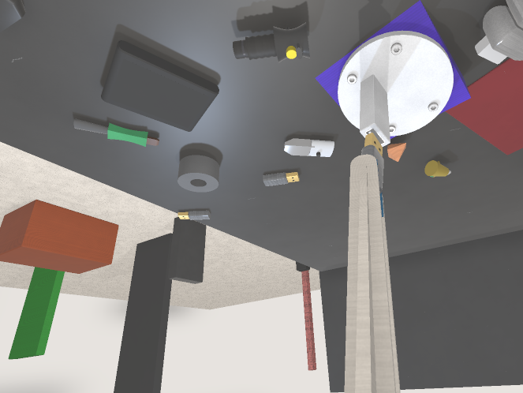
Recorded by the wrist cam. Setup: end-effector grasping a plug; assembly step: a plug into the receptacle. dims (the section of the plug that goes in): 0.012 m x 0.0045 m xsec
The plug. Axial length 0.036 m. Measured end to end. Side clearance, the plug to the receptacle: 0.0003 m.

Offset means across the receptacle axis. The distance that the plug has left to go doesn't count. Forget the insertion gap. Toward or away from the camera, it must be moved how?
Away from the camera

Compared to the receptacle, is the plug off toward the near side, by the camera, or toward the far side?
Toward the near side, 2.9 mm.

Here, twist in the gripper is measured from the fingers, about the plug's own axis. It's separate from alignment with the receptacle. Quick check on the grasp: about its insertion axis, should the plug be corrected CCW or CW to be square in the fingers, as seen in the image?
CW

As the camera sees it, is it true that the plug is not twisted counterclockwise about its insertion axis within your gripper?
No

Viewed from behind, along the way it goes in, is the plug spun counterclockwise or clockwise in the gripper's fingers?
counterclockwise
